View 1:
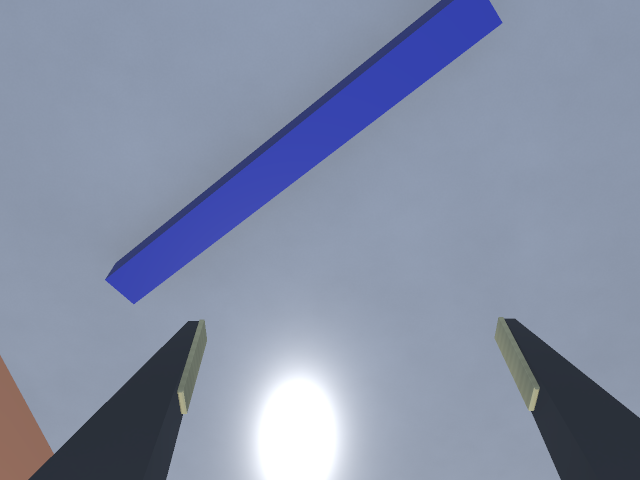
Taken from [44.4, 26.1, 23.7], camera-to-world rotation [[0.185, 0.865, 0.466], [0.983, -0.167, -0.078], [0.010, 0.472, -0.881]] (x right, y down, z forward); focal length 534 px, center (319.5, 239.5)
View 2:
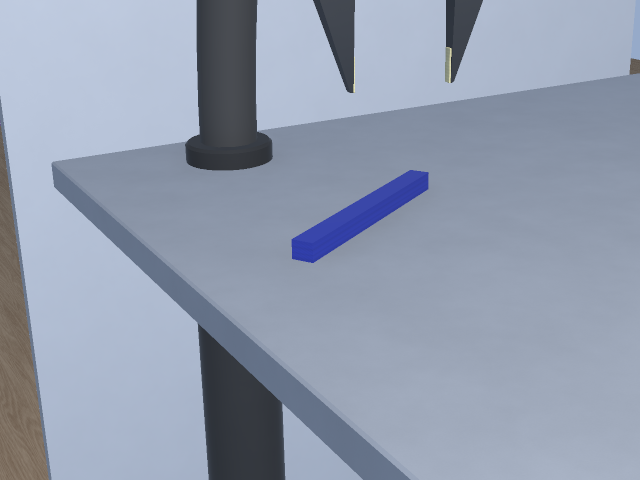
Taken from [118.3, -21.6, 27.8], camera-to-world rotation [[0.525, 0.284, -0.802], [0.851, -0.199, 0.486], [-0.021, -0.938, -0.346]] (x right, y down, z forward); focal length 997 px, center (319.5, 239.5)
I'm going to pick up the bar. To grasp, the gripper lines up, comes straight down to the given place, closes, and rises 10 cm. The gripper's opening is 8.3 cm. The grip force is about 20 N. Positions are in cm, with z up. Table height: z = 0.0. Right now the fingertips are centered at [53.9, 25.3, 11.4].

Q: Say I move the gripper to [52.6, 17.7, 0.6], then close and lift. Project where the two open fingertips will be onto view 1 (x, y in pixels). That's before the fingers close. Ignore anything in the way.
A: [79, 188] and [258, 187]

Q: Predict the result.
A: A finger hits the bar on the way in.

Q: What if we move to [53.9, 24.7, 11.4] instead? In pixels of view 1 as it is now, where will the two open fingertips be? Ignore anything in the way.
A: [185, 332] and [474, 330]

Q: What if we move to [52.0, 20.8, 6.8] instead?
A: [90, 225] and [326, 224]

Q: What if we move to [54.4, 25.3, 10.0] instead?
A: [219, 315] and [482, 313]

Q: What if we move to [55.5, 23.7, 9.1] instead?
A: [184, 331] and [428, 329]

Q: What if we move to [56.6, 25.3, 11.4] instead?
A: [231, 399] and [498, 397]

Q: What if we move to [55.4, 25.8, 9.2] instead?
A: [244, 320] and [491, 318]

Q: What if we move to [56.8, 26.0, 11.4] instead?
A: [254, 399] and [521, 396]
